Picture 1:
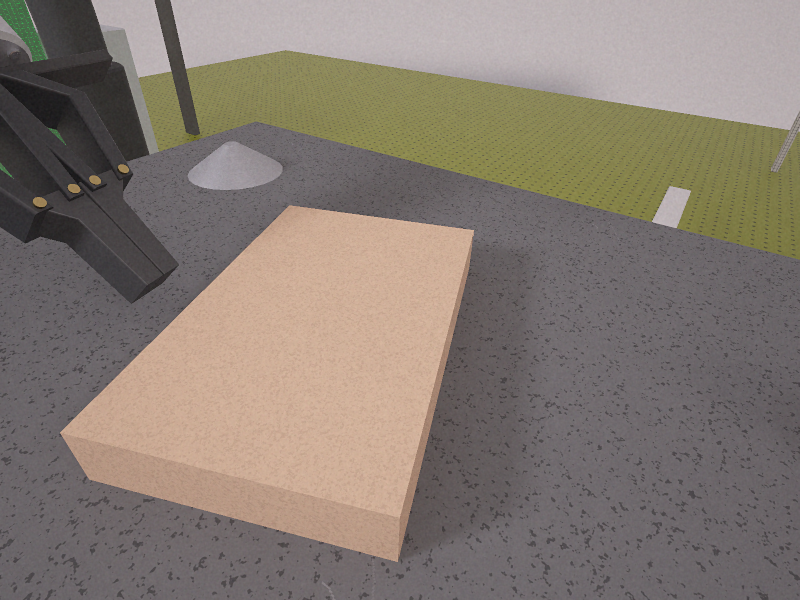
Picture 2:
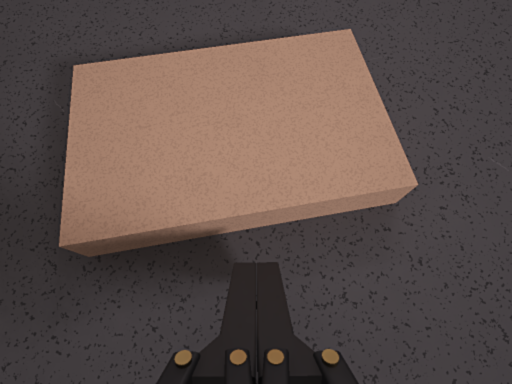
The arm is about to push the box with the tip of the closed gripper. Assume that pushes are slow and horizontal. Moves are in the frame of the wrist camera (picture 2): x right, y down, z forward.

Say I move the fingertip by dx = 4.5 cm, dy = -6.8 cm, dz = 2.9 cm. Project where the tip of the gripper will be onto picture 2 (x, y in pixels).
(338, 142)

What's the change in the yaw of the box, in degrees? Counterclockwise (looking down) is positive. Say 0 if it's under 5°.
23

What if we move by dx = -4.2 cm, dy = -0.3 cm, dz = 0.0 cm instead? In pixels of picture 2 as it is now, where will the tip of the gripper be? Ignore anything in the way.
(162, 278)
